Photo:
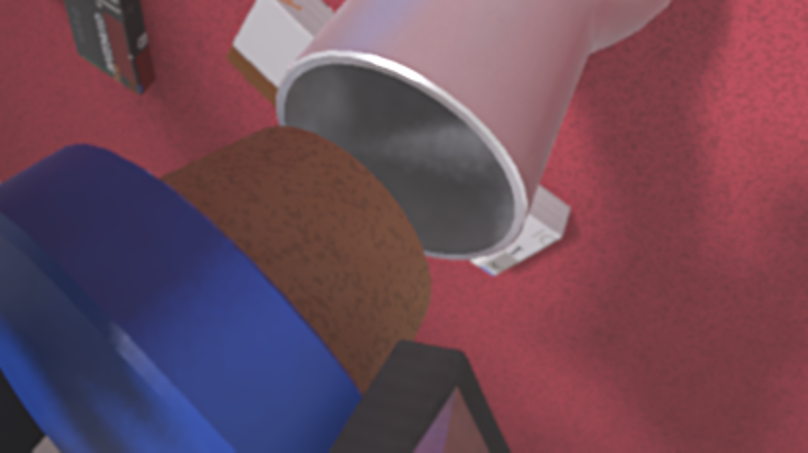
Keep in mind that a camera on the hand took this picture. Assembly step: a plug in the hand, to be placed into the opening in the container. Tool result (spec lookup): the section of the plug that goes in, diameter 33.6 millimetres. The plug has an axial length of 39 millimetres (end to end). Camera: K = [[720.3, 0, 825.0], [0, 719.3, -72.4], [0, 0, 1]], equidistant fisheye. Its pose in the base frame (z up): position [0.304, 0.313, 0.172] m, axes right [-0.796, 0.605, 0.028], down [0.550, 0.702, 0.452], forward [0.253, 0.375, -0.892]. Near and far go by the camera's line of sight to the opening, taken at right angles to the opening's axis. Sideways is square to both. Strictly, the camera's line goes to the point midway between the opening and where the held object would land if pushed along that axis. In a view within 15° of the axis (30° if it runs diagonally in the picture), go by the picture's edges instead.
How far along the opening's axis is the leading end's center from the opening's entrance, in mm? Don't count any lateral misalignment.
13.5 mm
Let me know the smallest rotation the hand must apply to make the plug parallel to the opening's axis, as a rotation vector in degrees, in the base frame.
[-14, 10, 0]
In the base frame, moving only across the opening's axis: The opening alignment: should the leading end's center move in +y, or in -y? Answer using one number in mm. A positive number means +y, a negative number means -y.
2.8
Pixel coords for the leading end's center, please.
(325, 239)
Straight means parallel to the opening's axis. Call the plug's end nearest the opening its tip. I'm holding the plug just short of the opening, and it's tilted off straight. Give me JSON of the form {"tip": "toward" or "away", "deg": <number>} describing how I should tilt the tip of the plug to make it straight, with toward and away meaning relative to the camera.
{"tip": "toward", "deg": 12}
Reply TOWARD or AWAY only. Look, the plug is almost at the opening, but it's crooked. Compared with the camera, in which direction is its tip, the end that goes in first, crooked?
AWAY
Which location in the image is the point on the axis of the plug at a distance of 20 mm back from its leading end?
(227, 338)
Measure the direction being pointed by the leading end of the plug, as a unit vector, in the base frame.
[0.16, 0.24, -0.96]
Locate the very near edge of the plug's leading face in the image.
(368, 170)
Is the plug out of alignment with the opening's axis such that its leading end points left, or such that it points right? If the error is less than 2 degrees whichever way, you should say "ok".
right
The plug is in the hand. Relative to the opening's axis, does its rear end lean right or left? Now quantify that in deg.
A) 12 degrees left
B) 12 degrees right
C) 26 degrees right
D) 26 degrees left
A
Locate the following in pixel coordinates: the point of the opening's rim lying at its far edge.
(361, 223)
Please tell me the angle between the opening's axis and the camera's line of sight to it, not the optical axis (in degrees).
56
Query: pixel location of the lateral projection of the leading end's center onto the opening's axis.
(351, 248)
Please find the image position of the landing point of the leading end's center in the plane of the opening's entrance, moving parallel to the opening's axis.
(369, 162)
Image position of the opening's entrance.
(393, 169)
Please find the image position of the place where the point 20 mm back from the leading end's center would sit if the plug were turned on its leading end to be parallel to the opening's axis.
(254, 376)
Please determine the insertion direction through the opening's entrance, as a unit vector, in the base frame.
[0.00, 0.00, -1.00]
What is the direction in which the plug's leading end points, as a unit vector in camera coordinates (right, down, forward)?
[-0.01, -0.18, 0.98]
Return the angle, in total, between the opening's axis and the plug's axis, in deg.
17
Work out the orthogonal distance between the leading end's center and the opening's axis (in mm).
3.7
